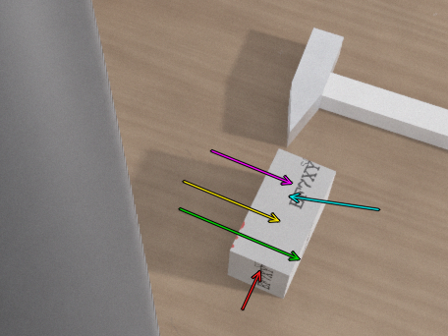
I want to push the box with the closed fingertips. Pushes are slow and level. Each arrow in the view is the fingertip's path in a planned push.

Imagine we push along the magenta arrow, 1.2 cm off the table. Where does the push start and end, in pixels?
From (211, 150) to (290, 183)

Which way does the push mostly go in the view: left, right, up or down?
right

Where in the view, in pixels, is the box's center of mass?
(281, 223)

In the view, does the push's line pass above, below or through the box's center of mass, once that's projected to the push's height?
Above it

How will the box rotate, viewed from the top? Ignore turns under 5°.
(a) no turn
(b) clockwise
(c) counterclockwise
b
